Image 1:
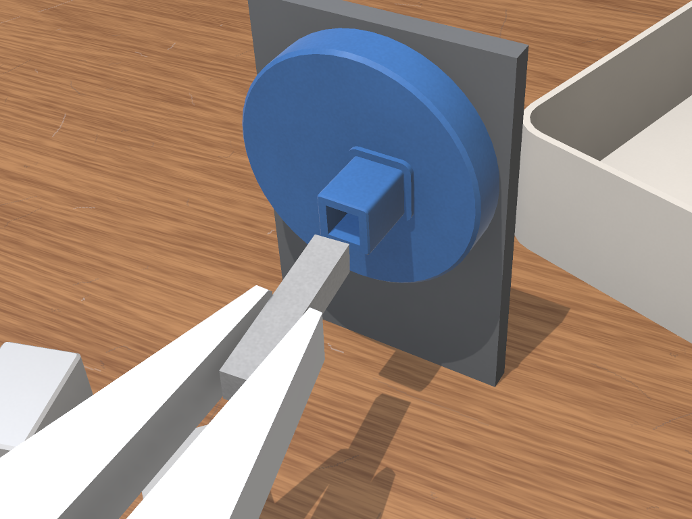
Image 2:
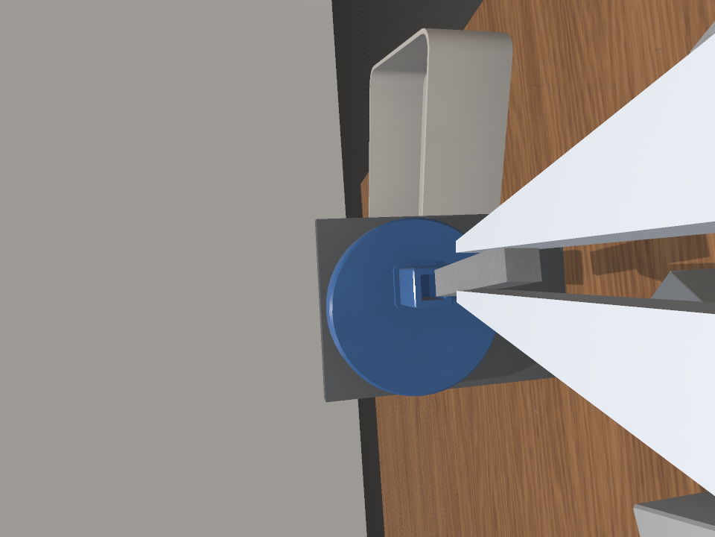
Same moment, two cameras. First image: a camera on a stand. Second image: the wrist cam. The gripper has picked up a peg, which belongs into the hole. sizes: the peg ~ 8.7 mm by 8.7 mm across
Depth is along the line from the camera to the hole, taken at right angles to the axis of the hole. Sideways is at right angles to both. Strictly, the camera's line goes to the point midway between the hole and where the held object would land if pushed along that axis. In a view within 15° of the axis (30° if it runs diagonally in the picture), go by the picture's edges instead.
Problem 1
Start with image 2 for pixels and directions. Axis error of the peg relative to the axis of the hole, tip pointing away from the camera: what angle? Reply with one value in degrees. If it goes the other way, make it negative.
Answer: +1
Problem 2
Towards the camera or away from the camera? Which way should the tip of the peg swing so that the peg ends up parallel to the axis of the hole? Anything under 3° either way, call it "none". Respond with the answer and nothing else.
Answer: none
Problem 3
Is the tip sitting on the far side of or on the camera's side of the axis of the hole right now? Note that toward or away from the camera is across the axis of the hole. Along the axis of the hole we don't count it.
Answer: Far side
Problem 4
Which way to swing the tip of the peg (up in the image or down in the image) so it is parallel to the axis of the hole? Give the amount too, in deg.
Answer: 7° up
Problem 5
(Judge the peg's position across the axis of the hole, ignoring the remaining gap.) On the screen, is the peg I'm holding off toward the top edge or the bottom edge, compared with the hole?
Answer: top
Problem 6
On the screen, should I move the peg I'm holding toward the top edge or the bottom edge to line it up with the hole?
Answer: bottom
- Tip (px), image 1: (332, 253)
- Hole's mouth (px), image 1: (342, 225)
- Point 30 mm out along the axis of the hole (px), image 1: (272, 303)
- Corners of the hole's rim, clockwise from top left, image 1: (325, 205), (358, 216), (360, 245), (328, 234)
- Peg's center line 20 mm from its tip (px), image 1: (294, 309)
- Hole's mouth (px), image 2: (433, 287)
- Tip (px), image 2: (447, 283)
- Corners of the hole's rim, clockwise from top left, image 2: (420, 274), (444, 273), (446, 299), (421, 300)
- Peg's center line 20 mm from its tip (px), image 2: (474, 275)
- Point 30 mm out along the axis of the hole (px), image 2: (471, 290)
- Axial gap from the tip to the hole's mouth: 7.3 mm
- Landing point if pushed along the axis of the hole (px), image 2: (439, 282)
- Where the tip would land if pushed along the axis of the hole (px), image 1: (348, 235)
